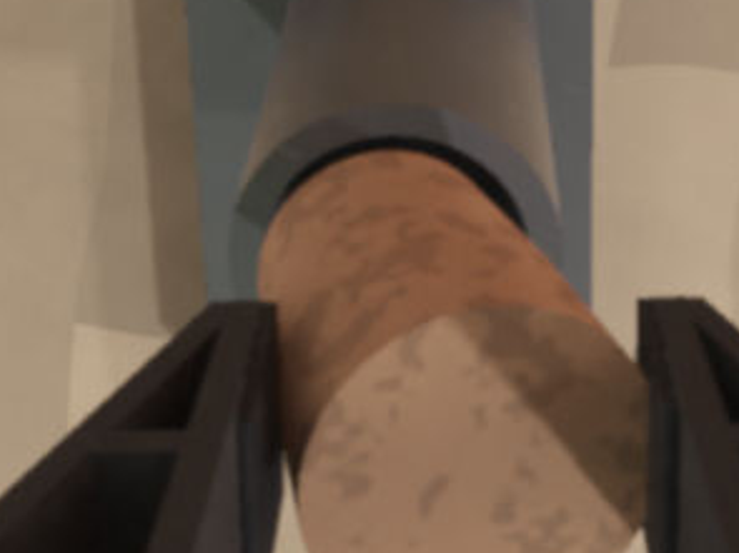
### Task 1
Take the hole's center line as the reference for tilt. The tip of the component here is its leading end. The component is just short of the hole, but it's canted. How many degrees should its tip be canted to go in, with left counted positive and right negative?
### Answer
-14°
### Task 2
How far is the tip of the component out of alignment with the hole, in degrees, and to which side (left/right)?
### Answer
14 degrees, left
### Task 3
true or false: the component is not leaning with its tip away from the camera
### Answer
false
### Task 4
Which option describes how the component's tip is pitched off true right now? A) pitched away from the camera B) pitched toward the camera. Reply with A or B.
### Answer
A
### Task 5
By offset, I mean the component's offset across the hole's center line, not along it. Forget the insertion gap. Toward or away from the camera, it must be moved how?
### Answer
Away from the camera
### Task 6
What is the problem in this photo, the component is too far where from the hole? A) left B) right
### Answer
A
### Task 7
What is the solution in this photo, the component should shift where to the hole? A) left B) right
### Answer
B
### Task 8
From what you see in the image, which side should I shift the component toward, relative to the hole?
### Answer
The right
